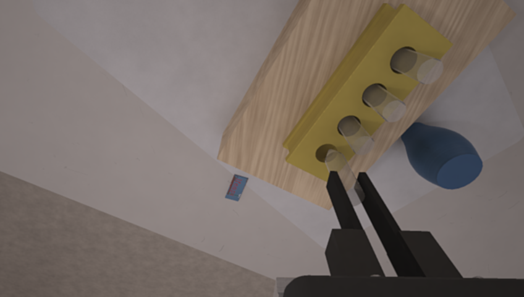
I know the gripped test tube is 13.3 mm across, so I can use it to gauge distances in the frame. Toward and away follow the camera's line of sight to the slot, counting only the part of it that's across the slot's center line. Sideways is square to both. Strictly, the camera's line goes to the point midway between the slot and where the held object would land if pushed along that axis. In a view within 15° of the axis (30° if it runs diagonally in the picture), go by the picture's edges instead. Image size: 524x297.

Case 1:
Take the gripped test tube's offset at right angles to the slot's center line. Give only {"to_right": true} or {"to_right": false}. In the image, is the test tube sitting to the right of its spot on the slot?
{"to_right": true}
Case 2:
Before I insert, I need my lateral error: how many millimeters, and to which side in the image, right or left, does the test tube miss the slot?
3.5 mm, right
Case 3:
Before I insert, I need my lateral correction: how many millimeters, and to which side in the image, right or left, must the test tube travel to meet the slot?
3.5 mm, left
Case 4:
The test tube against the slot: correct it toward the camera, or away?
away
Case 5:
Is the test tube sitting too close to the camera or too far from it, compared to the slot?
Too close
